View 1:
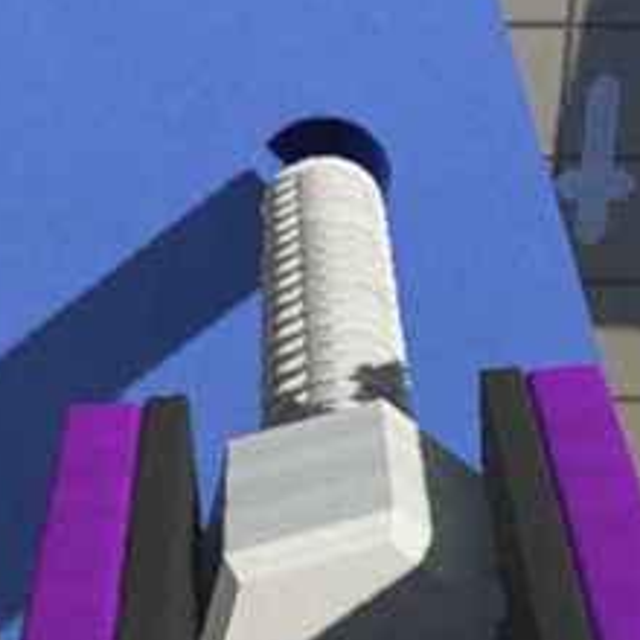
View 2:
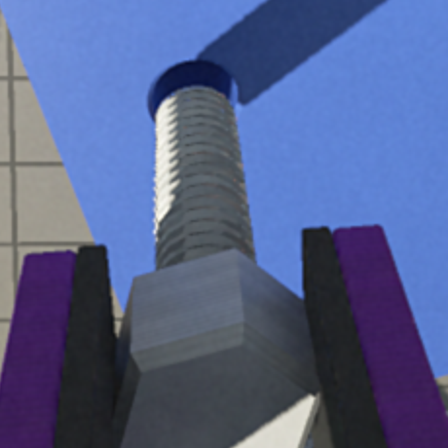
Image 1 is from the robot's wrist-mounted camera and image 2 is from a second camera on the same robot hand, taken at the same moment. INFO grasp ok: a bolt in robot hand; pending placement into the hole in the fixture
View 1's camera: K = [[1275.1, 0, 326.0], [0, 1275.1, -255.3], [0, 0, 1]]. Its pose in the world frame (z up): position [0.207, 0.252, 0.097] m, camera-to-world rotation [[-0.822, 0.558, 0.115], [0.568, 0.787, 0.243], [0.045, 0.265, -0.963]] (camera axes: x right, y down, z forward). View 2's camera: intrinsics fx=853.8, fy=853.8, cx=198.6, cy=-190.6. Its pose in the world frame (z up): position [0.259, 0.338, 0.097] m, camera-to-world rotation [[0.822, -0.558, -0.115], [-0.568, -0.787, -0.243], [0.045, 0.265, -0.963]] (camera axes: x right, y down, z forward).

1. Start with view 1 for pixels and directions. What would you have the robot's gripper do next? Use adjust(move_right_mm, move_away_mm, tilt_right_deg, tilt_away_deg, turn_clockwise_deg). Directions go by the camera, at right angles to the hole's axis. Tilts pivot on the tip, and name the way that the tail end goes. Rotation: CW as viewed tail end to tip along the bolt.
adjust(0.0, 0.0, 0, 0, 0)
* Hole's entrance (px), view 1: [319, 178]
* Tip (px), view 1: [322, 208]
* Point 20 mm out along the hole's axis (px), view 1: [334, 407]
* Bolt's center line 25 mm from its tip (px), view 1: [345, 545]
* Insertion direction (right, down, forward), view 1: [-0.05, -0.27, 0.96]
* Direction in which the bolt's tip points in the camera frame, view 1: [-0.05, -0.27, 0.96]
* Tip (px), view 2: [196, 120]
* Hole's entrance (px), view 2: [195, 100]
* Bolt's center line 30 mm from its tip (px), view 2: [216, 416]
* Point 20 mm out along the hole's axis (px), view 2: [205, 253]
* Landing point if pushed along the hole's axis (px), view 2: [194, 100]
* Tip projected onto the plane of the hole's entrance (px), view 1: [320, 178]
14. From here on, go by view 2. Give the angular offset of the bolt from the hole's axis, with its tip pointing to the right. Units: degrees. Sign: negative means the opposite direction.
0
